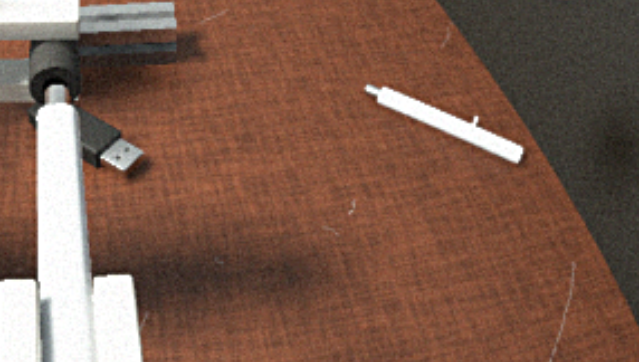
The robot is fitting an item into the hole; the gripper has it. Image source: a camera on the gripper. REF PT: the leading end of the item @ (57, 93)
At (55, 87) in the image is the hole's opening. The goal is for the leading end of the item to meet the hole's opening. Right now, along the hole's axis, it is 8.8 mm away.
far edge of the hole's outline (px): (55, 97)
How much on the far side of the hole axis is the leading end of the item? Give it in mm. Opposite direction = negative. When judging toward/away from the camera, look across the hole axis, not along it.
-5.1
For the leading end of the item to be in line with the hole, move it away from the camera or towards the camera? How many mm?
5.1 mm away
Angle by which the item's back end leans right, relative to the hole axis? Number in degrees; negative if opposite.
1
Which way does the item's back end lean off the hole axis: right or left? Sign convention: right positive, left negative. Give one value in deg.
1
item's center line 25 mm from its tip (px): (61, 188)
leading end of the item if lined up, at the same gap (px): (55, 114)
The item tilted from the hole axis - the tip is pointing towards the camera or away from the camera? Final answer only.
towards
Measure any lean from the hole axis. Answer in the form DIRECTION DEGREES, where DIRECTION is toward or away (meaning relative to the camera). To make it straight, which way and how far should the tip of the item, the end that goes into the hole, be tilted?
away 2
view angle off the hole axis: 37°
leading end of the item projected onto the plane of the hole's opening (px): (56, 67)
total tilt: 2°
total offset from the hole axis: 5.1 mm
